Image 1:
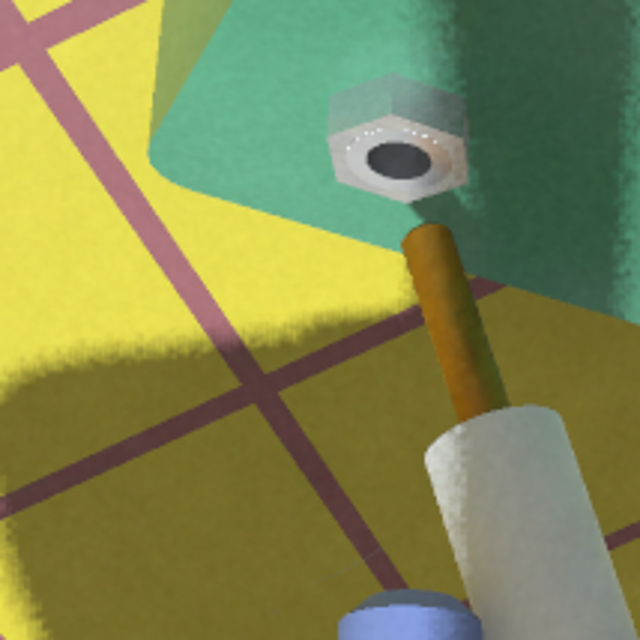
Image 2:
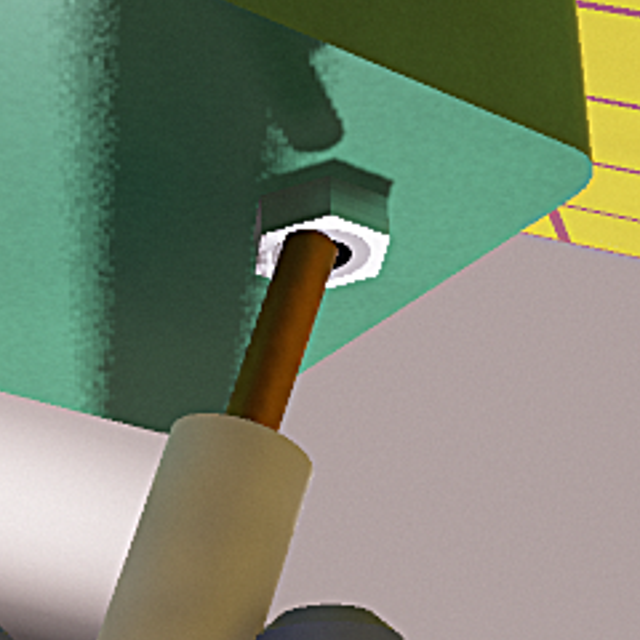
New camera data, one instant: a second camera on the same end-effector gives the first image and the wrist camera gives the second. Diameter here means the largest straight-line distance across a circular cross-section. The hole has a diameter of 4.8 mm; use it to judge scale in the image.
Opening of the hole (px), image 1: [398, 160]
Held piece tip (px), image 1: [424, 233]
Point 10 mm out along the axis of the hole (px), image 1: [393, 282]
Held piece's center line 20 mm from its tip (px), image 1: [502, 466]
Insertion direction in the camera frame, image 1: [0.00, -0.95, 0.32]
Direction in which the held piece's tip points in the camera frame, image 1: [-0.31, -0.91, 0.29]
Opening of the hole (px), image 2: [320, 255]
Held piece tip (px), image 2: [313, 239]
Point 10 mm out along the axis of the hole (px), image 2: [325, 372]
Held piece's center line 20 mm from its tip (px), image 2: [233, 477]
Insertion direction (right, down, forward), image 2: [0.00, -0.95, 0.32]
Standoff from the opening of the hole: 2.3 mm
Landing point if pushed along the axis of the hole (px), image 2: [312, 212]
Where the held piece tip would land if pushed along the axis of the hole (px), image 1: [425, 207]
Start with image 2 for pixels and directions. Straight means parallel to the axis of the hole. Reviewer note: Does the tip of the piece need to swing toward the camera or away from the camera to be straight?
The tip needs to swing 3° toward the camera.
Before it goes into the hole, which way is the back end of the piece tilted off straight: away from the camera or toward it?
The back end is tilted 3° toward the camera.
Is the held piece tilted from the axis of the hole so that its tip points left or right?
Right
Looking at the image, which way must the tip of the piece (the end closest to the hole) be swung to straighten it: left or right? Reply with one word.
left
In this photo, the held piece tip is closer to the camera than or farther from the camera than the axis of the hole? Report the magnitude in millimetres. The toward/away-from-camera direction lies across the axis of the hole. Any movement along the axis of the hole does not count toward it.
6.2 mm closer
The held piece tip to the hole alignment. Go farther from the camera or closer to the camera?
Farther
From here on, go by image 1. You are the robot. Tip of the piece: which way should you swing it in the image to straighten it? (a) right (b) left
a
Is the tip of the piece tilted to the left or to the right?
The tip is tilted to the left.
